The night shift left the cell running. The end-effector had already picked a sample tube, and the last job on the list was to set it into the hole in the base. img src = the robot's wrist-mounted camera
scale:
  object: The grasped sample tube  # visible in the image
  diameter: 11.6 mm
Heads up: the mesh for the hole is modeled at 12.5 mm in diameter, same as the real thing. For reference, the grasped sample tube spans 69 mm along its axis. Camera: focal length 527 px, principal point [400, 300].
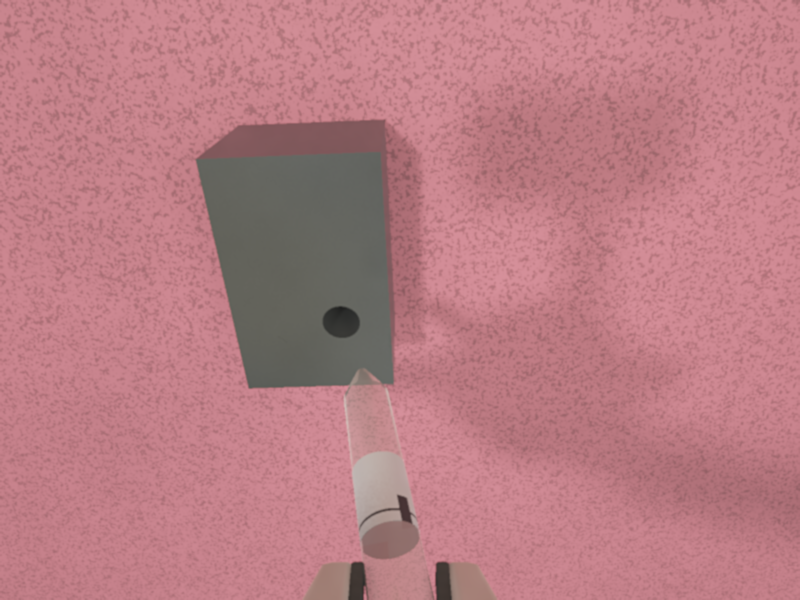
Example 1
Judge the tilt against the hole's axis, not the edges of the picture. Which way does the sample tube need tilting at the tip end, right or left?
Right
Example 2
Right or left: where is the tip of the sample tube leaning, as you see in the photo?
left
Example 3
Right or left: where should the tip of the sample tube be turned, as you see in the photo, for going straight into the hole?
right
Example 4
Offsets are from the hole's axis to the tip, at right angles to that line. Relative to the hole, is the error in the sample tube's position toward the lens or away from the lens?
Toward the lens
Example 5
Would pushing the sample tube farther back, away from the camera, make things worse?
No
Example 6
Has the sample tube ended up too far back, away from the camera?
No
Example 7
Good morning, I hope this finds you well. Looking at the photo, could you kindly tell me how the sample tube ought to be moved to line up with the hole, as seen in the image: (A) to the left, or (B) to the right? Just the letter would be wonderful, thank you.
A
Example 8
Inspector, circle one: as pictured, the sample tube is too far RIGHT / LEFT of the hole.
Right
